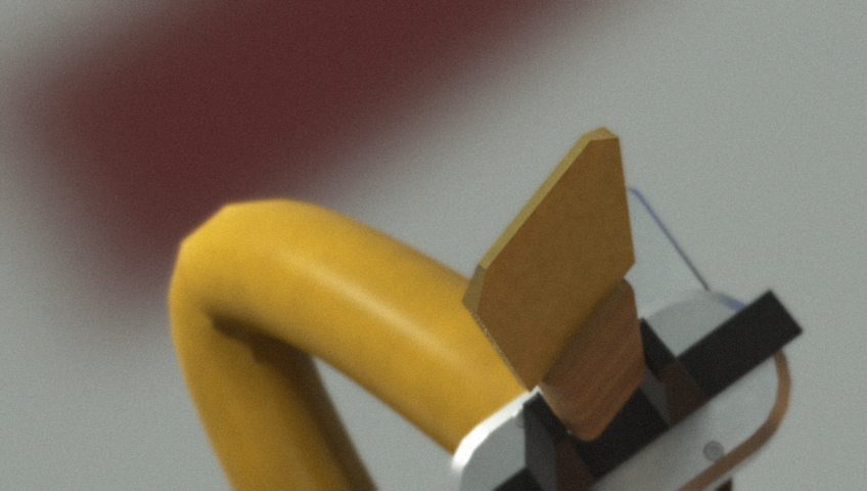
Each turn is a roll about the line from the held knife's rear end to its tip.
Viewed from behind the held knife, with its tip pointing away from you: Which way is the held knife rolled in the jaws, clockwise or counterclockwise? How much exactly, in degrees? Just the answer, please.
clockwise, 16°
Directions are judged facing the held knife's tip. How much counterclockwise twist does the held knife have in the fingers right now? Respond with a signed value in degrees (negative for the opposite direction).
16
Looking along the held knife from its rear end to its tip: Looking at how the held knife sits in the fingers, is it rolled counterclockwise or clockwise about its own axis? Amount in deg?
clockwise, 16°
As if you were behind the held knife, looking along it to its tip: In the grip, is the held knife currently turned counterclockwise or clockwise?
clockwise
